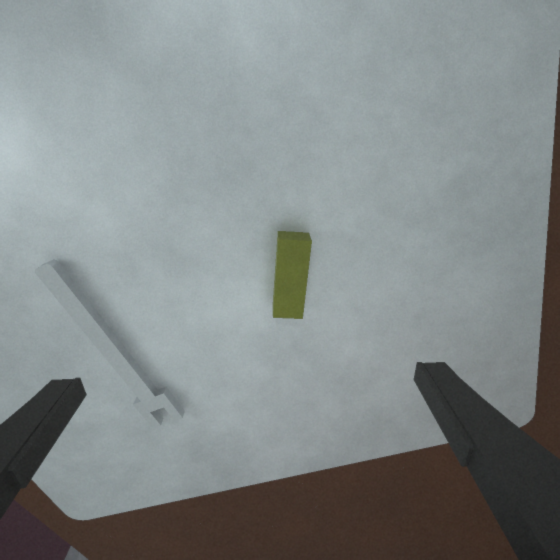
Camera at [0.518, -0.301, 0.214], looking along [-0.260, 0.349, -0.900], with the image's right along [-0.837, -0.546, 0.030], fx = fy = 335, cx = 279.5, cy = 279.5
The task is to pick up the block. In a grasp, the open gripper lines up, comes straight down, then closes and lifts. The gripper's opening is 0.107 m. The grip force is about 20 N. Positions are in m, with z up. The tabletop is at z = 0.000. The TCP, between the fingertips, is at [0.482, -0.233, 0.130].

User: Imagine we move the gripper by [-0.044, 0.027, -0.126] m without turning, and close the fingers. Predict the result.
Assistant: It's held firmly, and lifts cleanly.

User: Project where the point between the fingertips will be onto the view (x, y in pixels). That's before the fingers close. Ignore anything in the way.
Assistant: [291, 306]

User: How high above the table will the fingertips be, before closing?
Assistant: 0.004 m

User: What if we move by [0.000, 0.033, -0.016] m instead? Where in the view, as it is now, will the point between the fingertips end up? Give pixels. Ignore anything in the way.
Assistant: [210, 404]

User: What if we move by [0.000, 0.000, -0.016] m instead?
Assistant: [252, 347]

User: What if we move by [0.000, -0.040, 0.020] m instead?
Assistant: [337, 321]

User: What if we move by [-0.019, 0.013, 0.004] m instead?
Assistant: [278, 434]
